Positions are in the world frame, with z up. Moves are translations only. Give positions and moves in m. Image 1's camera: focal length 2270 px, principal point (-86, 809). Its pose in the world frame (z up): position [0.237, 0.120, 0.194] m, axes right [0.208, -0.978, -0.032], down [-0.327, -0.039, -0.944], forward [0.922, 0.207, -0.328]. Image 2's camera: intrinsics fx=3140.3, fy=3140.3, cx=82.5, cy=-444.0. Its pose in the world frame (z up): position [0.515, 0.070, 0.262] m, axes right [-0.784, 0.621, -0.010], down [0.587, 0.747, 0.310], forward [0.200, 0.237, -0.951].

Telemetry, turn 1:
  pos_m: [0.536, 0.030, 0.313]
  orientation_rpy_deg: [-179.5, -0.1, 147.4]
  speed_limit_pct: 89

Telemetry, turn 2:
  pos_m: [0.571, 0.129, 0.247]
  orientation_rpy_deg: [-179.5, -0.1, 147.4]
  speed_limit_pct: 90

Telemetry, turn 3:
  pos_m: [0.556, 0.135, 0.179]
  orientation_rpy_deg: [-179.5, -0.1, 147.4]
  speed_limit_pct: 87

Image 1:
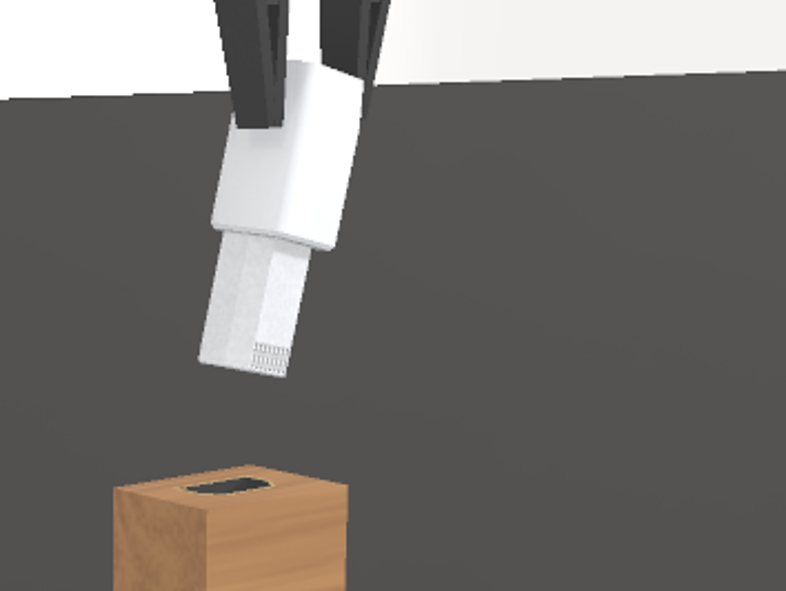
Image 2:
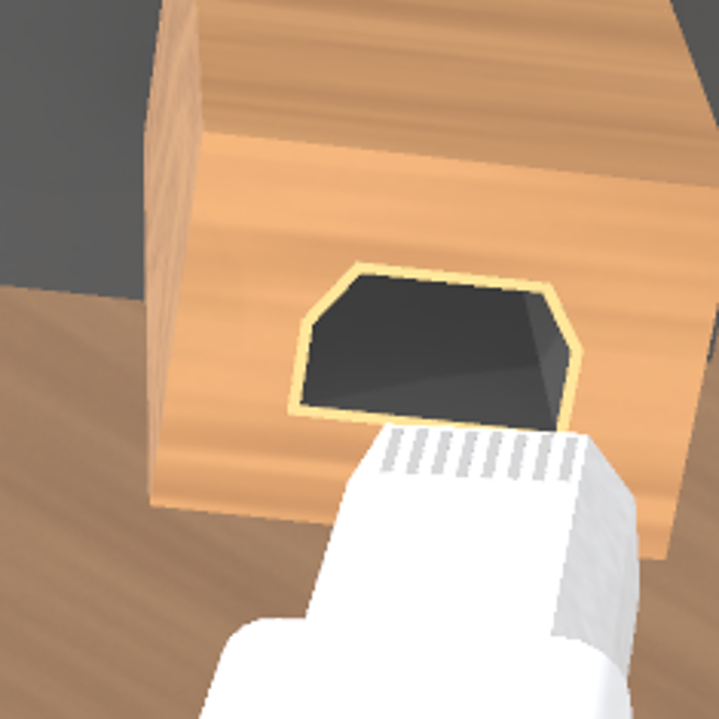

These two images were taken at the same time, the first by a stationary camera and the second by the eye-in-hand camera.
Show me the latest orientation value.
[-179.5, -0.1, 147.4]
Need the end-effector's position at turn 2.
[0.571, 0.129, 0.247]
